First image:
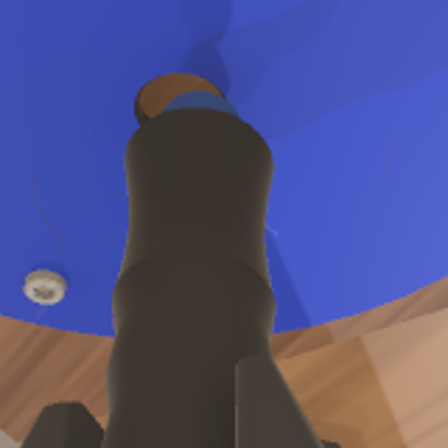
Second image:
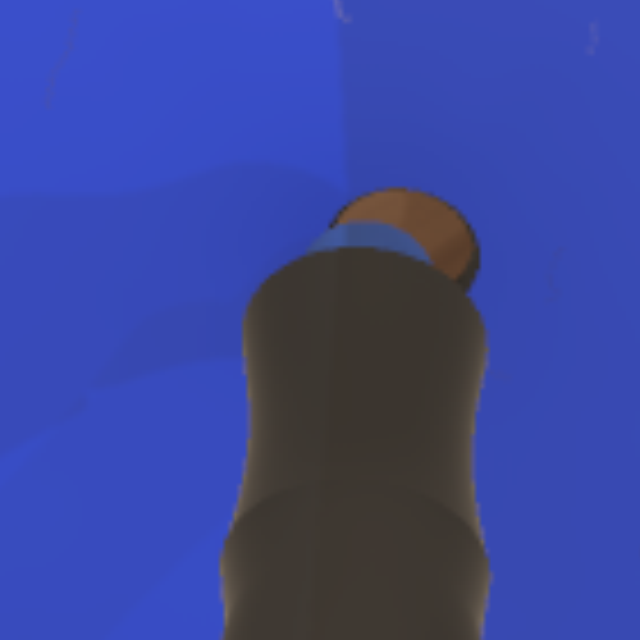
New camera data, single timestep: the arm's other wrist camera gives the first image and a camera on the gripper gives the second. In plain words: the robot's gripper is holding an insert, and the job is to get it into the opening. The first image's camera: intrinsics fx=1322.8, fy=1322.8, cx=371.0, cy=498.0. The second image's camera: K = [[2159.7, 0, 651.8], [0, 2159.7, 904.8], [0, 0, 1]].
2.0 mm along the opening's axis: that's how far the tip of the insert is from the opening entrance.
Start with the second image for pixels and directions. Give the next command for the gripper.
Swing the insert's back end 3° closer to the camera, pivoting on its leading end. Move the insert 2.0 mm right. Then guide it straight in.
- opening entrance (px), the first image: (181, 110)
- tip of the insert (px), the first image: (201, 122)
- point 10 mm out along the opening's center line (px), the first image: (180, 183)
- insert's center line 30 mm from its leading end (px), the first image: (192, 354)
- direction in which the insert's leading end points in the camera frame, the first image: [-0.05, -0.83, 0.56]
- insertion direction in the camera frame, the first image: [-0.06, -0.85, 0.52]
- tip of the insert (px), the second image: (368, 272)
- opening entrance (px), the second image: (402, 255)
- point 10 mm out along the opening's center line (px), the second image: (398, 361)
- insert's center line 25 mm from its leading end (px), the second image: (356, 581)
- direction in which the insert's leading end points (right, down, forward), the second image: [-0.05, -0.83, 0.56]
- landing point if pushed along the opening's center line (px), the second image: (369, 251)
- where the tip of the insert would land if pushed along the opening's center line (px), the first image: (201, 107)
